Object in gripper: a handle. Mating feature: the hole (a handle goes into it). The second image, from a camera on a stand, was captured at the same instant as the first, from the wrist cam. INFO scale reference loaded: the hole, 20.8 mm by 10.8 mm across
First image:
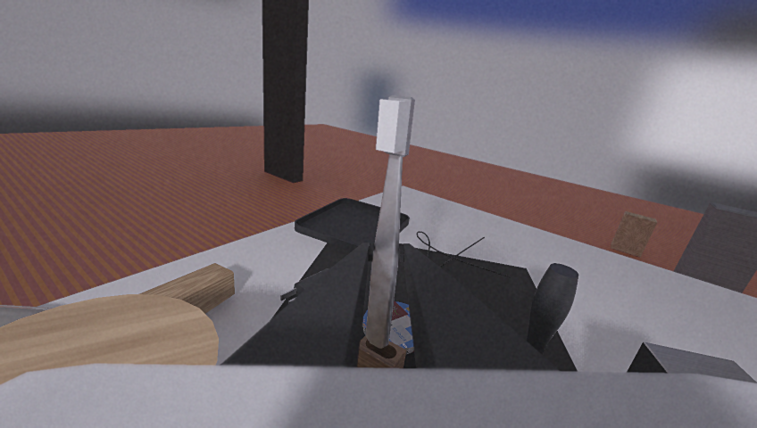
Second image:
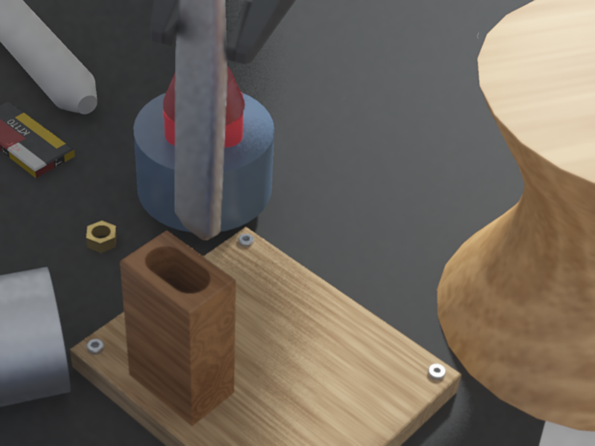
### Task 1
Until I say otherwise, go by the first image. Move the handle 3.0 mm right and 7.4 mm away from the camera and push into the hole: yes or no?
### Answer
No. Tilt the handle's rear end 2° right, pivoting on its lower end. Then make that move, and push it straight in.

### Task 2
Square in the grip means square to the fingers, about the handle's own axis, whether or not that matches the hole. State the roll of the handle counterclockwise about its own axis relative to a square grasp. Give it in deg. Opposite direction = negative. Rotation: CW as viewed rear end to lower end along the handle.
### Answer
-30

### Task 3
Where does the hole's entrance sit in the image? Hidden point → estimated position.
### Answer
(381, 347)

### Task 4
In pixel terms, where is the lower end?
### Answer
(376, 344)

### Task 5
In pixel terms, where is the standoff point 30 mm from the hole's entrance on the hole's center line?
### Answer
(387, 308)

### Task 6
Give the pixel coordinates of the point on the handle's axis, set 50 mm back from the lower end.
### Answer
(384, 270)

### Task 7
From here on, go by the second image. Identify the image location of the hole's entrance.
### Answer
(177, 269)

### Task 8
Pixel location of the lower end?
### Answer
(197, 230)

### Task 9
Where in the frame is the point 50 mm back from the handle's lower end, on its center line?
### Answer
(200, 83)

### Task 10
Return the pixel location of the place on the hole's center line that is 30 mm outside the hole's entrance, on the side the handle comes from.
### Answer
(174, 186)

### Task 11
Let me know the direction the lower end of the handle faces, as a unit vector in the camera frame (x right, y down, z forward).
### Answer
[-0.08, 0.71, 0.70]

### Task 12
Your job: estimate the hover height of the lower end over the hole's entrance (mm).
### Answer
9.1 mm

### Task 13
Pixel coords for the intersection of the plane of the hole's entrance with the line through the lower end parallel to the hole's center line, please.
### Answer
(197, 254)

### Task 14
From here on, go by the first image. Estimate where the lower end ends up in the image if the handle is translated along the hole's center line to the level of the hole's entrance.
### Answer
(374, 356)
